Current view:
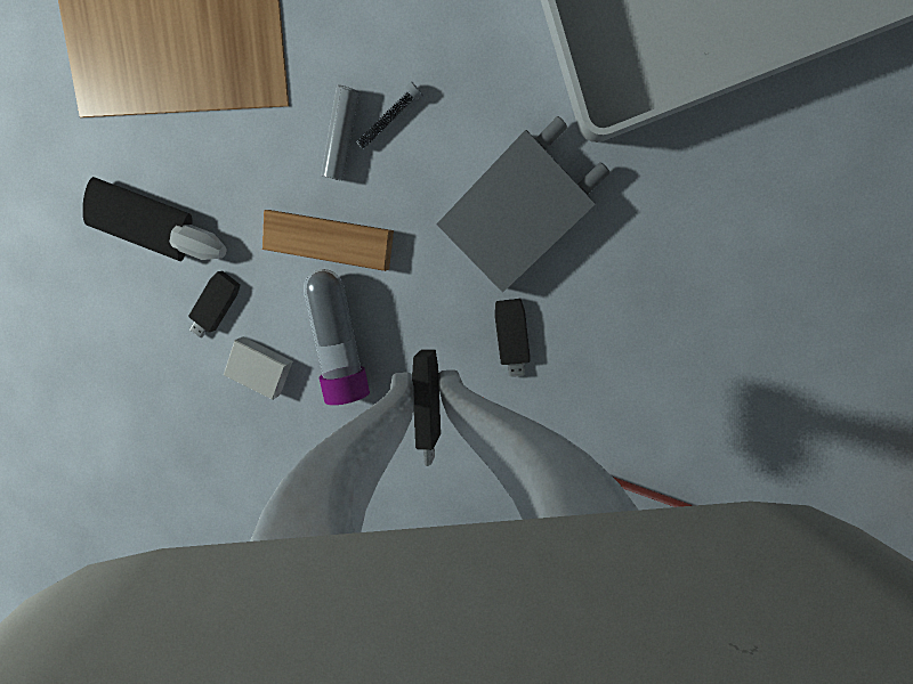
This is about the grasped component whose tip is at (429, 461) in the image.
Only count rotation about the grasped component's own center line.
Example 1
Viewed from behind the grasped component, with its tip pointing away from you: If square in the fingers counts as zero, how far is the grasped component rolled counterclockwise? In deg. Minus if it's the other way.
-14
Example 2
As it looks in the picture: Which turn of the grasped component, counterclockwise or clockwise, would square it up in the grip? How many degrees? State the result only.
14 deg counterclockwise
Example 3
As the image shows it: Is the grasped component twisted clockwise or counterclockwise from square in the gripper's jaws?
Clockwise
